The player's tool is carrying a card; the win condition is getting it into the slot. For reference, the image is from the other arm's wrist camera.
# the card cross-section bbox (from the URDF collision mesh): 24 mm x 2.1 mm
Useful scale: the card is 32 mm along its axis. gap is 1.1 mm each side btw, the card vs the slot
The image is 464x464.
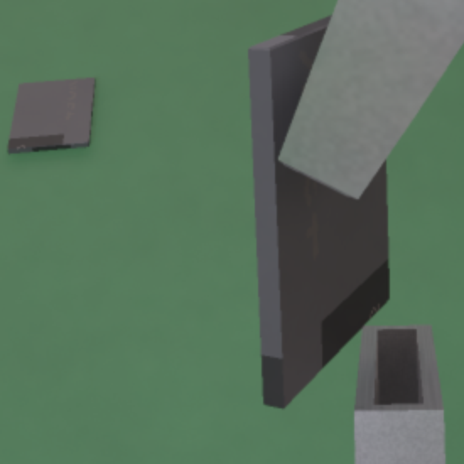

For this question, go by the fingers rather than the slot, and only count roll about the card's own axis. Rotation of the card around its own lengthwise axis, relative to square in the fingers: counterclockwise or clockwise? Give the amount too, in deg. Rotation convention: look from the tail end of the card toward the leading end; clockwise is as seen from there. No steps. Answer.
20 deg clockwise

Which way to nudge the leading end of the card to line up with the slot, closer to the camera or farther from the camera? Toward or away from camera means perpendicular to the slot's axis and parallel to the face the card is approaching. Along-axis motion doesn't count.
farther

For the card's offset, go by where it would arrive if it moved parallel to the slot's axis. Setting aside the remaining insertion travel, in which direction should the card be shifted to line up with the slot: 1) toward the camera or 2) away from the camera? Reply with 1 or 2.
2

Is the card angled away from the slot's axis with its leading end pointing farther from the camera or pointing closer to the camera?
farther

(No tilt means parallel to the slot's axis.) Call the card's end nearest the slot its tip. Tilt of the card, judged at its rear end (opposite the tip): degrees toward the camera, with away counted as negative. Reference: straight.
11°

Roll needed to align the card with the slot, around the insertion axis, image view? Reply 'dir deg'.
ccw 23

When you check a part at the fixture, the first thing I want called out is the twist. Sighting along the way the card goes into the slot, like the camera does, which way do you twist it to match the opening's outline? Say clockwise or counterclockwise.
counterclockwise
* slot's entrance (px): (397, 362)
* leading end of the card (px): (332, 348)
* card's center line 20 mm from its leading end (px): (325, 147)
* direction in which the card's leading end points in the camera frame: [0.03, 0.99, 0.13]
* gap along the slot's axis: 2.3 mm
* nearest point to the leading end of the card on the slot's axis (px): (397, 338)
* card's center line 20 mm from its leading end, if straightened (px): (328, 139)
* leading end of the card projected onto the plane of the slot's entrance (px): (333, 372)
